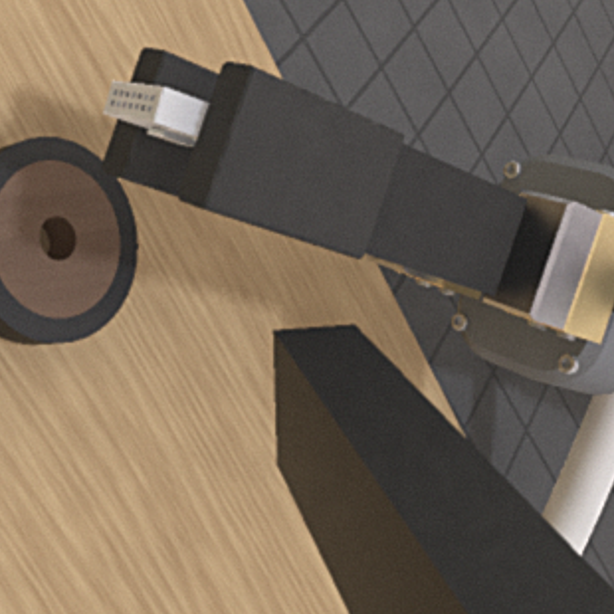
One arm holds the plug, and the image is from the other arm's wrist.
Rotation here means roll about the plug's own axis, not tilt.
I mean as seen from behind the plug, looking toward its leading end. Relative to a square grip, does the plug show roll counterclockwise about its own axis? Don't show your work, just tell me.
no
